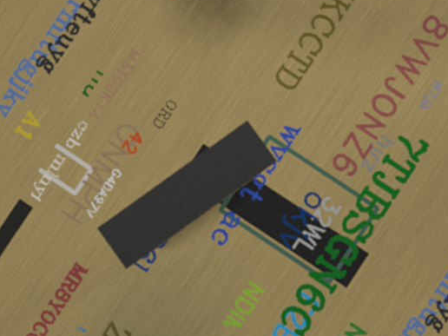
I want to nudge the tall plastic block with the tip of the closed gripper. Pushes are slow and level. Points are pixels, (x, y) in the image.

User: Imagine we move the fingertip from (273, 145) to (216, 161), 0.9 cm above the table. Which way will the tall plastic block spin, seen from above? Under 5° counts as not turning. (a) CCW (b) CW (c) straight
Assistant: a
